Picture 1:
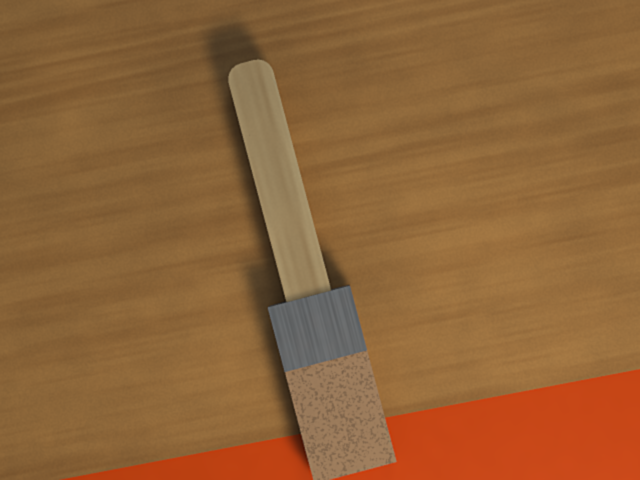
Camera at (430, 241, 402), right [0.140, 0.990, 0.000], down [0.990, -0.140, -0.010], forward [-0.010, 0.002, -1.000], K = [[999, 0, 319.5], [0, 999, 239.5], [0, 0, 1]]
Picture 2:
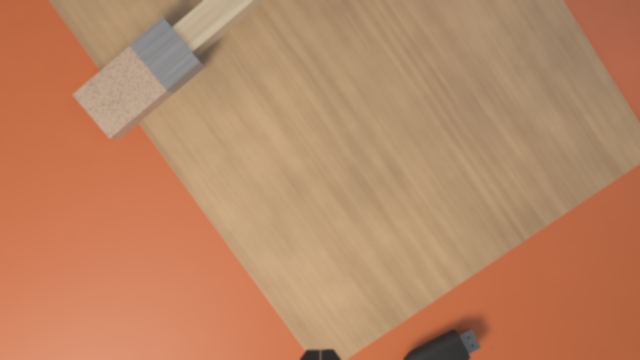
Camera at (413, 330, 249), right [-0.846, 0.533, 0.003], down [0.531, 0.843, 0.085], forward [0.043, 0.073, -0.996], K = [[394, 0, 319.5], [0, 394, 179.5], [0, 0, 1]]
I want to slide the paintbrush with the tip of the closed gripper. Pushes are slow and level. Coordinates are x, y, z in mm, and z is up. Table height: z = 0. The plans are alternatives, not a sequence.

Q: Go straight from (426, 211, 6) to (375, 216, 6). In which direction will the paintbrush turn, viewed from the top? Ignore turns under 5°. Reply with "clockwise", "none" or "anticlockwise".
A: none

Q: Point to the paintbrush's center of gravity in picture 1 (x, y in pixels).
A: (308, 292)

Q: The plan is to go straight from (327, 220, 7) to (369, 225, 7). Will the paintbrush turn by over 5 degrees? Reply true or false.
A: false

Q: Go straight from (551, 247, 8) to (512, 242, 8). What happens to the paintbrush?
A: It slides along with almost no turn.

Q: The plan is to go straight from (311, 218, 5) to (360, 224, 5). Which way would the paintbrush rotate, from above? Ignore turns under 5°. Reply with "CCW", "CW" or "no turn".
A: no turn
